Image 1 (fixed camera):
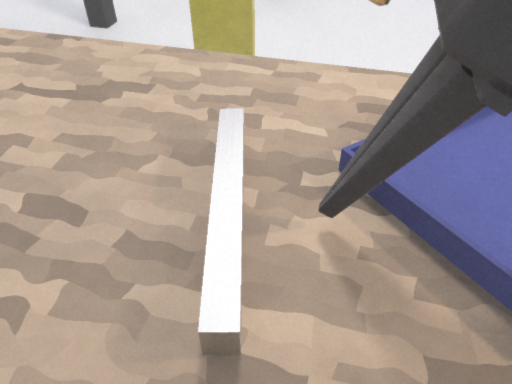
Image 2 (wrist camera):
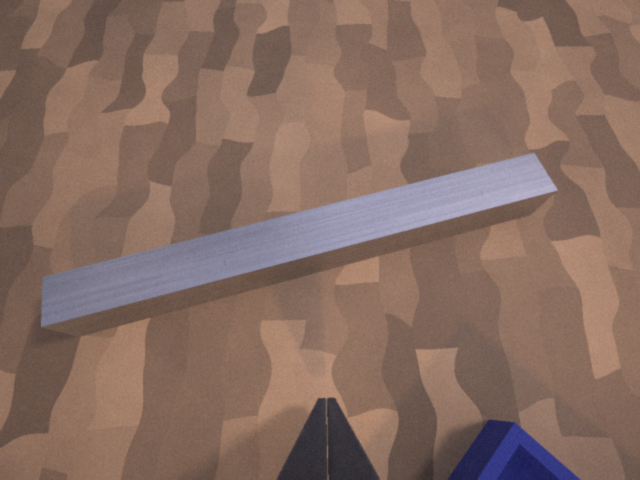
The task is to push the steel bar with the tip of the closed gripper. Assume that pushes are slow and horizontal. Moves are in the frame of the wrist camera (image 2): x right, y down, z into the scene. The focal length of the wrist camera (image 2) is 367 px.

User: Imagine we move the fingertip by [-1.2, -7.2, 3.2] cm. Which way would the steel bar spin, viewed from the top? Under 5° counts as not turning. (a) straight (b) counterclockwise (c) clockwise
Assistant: c
